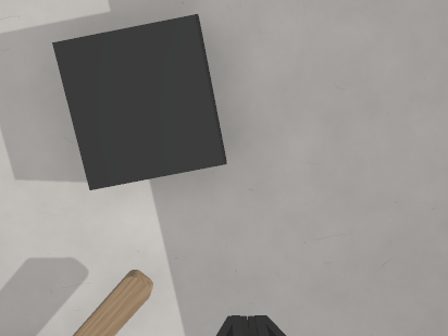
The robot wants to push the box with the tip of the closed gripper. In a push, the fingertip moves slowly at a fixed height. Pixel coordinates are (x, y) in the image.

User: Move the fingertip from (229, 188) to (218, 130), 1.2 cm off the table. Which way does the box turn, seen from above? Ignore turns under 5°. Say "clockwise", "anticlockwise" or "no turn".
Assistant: anticlockwise
